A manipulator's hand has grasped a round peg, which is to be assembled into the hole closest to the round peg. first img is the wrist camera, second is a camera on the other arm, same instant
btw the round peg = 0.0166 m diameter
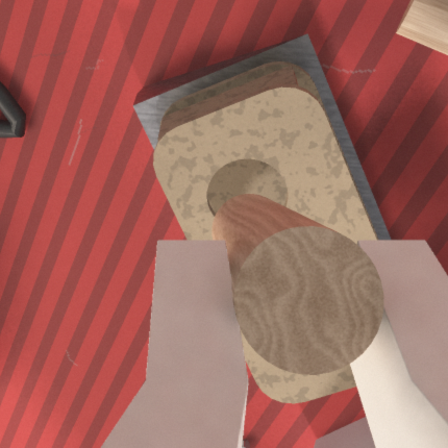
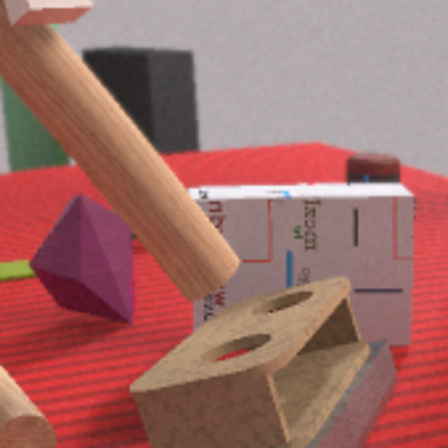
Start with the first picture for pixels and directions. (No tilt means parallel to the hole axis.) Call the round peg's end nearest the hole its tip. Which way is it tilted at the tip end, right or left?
left
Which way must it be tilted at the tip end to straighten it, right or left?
right
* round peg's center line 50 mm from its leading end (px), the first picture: (272, 257)
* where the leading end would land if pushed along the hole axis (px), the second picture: (235, 347)
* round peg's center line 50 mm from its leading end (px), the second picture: (85, 120)
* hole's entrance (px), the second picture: (235, 347)
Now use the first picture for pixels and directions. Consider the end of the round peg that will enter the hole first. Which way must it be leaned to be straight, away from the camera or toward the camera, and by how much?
Toward the camera, 22°
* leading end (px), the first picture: (249, 231)
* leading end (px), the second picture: (212, 278)
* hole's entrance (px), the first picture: (247, 196)
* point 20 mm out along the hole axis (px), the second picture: (210, 272)
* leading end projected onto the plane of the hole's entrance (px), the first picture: (247, 196)
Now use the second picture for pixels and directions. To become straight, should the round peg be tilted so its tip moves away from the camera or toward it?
It should be tilted so its tip moves toward the camera.
